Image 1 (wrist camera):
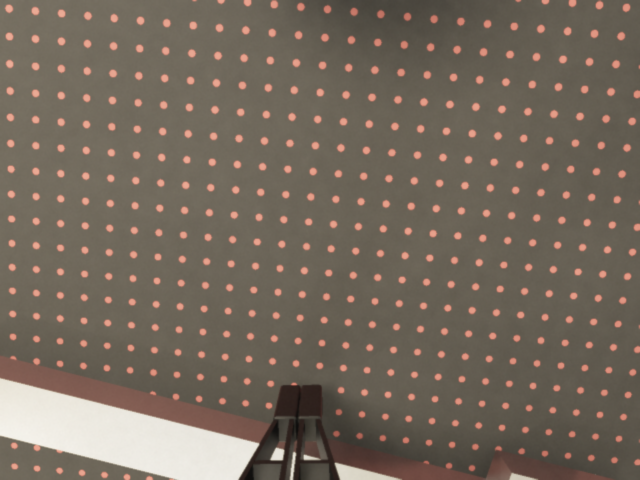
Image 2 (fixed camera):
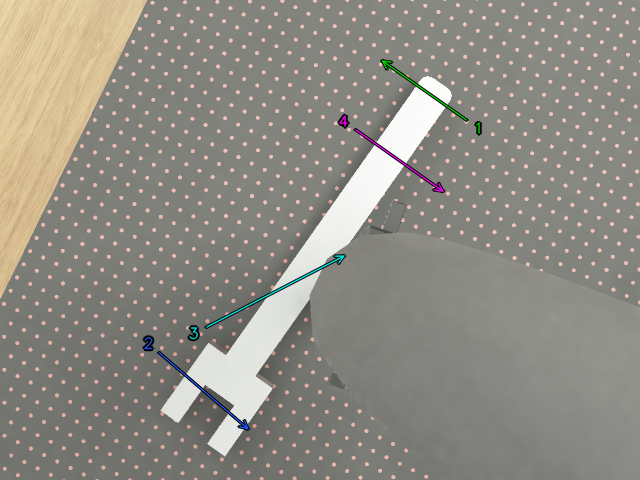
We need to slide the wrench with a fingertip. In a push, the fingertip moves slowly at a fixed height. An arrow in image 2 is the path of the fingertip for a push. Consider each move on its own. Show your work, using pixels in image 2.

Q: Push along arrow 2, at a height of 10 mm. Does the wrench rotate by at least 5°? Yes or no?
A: Center of mass: (305, 273)
Path: (158, 352) to (247, 428)
Looking along the push, its line passes 108 mm right of the center of mass.
Pushing on the right turns it counterclockwise.
Answer: Yes

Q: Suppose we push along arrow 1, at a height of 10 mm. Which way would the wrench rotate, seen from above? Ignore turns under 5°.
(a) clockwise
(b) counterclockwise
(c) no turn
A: Center of mass: (305, 273)
Path: (466, 120) to (382, 60)
Looking along the push, its line passes 153 mm right of the center of mass.
Pushing on the right turns it counterclockwise.
Answer: b
